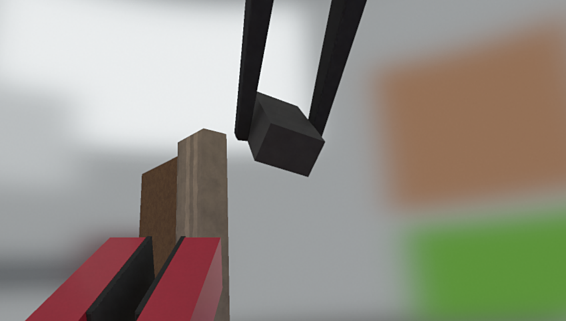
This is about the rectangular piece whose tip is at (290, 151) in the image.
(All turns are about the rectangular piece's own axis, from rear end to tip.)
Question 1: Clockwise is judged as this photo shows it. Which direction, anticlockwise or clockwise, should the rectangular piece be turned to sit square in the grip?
anticlockwise
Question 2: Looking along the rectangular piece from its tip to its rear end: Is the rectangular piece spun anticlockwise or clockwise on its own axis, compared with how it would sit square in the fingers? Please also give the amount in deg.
clockwise, 13 degrees
